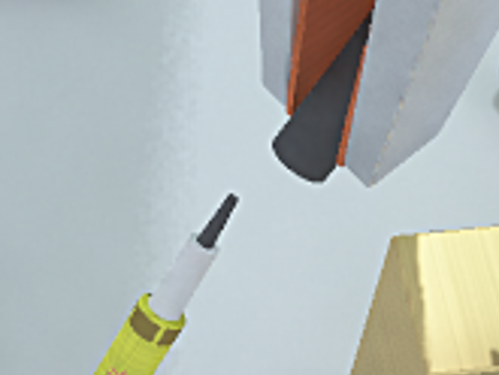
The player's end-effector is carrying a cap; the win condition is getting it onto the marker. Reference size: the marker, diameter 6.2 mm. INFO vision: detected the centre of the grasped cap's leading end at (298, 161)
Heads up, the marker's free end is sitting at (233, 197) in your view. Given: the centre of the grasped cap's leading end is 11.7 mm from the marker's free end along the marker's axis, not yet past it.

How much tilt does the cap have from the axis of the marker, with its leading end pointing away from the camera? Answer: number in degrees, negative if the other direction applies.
2

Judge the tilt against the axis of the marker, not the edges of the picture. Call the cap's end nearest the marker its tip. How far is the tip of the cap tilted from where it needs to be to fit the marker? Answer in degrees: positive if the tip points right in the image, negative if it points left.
-5°

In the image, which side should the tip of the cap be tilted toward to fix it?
Right

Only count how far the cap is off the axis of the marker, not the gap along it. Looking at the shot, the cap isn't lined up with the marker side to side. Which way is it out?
Right

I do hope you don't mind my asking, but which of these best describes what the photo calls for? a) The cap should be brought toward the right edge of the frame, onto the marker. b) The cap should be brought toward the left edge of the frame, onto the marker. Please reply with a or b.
b
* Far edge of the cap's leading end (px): (303, 151)
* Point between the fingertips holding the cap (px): (348, 113)
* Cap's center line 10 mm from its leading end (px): (335, 113)
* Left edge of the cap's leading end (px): (271, 142)
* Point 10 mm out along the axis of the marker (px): (264, 148)
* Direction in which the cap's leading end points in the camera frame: [-0.54, 0.71, 0.45]
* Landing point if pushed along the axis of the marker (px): (260, 219)
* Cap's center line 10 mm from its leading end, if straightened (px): (331, 109)
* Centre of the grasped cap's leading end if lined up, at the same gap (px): (269, 139)
